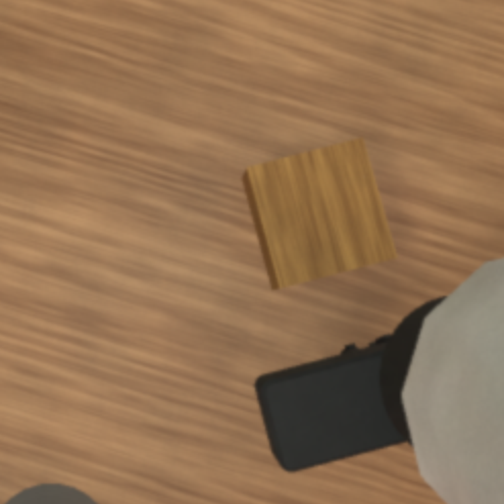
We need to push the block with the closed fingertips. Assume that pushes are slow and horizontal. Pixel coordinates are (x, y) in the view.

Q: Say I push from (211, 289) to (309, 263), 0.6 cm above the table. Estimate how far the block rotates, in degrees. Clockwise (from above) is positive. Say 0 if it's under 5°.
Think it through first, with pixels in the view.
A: In the view, it goes mostly right.
The center of mass is at (316, 216).
The push's line passes below the center of mass.
Pushing right, below the center of mass, turns it counterclockwise.
Answer: -37
